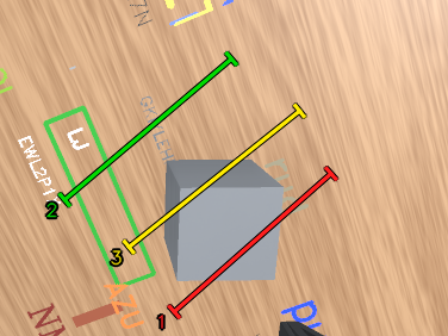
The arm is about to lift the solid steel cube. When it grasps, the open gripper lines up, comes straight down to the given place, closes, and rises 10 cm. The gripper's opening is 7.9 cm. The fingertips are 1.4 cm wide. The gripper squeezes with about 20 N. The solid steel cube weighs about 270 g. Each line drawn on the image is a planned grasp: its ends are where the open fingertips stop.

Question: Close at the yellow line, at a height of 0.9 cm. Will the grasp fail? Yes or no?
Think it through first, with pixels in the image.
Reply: Open fingertips: (128, 247) and (299, 110)
Way in: clear.
The fingers overlap it by 2.3 cm from their tips.
Width at the pads: 4.3 cm
Once gripped, the pads press on it about 20° from head-on.
Weight: about 270 g
Center of mass: (216, 215), 0.8 cm horizontally from the middle of where it's gripped
The pads can hold that.
Answer: No
